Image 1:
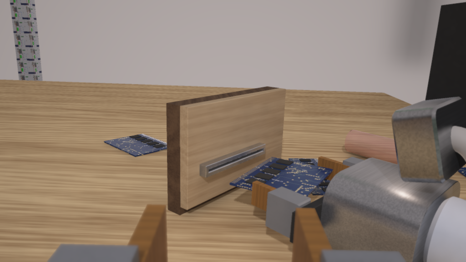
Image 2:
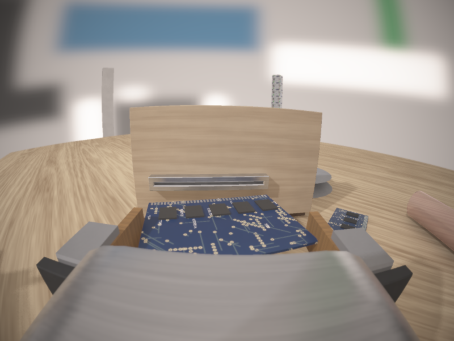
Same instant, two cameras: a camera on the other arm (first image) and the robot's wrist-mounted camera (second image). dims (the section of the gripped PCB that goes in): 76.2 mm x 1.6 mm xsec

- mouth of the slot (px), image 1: (238, 159)
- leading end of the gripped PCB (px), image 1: (252, 169)
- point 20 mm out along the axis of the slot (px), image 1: (257, 164)
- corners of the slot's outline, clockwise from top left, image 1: (210, 169), (262, 148), (262, 151), (210, 171)
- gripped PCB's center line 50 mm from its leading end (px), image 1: (308, 182)
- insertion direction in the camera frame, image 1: [-0.78, -0.19, 0.60]
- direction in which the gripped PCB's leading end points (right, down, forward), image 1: [-0.86, -0.15, 0.49]
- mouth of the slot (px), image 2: (209, 183)
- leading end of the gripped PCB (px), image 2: (210, 200)
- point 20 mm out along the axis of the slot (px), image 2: (210, 195)
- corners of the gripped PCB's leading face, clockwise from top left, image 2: (151, 202), (264, 194), (264, 196), (151, 204)
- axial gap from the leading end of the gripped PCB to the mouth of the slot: 15.1 mm
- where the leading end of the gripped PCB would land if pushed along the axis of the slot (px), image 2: (209, 191)
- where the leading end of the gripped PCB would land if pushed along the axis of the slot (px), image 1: (238, 165)
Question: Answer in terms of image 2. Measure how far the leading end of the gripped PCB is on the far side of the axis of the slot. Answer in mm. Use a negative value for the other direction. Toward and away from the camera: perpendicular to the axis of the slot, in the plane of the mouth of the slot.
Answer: 5.5
